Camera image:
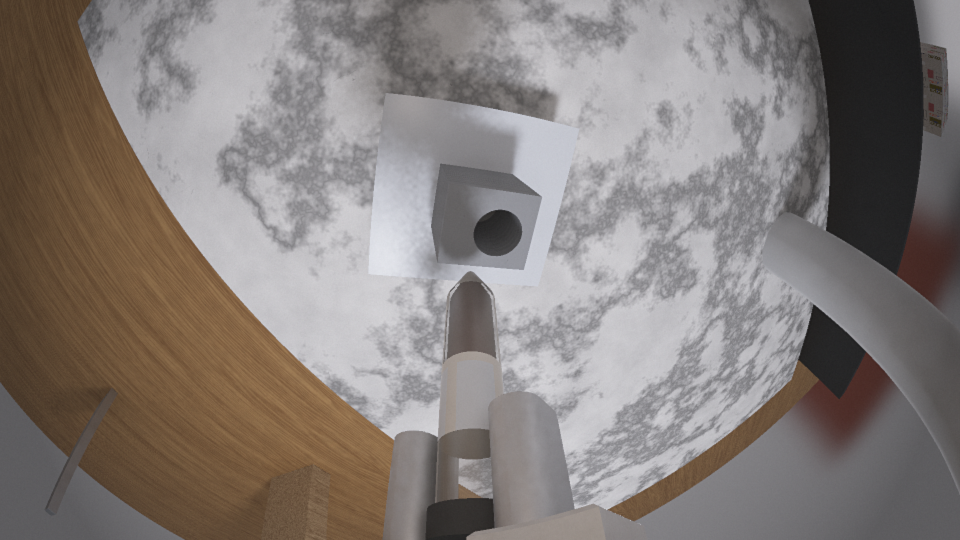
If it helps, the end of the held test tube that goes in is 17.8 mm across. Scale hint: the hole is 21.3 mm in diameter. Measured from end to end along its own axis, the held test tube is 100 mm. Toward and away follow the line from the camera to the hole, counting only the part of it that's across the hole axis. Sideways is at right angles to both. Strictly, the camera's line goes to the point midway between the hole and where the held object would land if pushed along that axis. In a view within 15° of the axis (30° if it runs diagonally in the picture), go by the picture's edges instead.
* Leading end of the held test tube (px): (470, 275)
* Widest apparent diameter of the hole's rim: 50 px
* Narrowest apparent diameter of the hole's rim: 45 px
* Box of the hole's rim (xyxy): [473, 209, 522, 256]
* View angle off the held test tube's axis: 35 deg
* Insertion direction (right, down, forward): [-0.19, -0.45, 0.87]
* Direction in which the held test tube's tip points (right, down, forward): [-0.03, -0.55, 0.84]
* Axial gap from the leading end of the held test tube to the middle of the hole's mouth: 10 mm
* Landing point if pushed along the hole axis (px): (466, 264)
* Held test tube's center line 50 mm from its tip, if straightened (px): (499, 357)
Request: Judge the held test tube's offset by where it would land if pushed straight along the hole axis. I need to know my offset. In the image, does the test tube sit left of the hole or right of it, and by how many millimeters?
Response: Left of it, 18 mm
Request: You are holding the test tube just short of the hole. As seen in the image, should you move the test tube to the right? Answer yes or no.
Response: Yes
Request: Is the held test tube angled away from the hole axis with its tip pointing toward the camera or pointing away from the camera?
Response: Toward
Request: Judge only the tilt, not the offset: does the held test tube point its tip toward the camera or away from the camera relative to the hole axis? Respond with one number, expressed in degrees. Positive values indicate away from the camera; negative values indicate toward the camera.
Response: -2
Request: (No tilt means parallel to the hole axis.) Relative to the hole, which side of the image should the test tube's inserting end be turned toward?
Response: Left
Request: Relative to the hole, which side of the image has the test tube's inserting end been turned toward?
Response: Right
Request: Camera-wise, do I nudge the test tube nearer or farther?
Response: nearer
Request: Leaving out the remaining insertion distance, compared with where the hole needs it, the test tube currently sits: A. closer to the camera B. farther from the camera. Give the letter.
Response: B
